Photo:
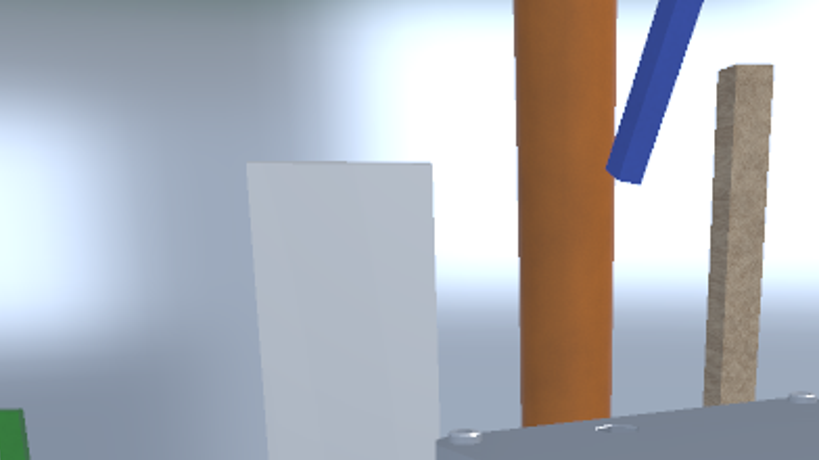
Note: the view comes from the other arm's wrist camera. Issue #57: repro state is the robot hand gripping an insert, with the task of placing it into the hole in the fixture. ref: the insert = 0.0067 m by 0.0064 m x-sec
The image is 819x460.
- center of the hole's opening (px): (618, 428)
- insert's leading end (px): (625, 175)
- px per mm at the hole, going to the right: 5.5
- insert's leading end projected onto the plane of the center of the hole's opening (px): (619, 429)
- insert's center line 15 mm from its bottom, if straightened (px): (627, 78)
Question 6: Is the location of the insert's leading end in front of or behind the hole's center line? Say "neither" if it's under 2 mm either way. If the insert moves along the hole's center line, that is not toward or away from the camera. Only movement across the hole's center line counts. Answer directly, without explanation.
neither
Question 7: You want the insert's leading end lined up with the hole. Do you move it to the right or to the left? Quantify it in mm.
0 mm
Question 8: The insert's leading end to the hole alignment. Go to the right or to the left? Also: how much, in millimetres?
0 mm
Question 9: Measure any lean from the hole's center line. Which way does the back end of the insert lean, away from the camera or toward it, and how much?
Toward the camera, 22 degrees.
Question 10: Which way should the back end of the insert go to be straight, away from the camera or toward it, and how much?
Away from the camera, 22 degrees.
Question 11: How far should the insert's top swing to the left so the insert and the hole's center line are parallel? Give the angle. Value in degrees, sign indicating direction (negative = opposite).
17
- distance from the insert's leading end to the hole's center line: 0 mm
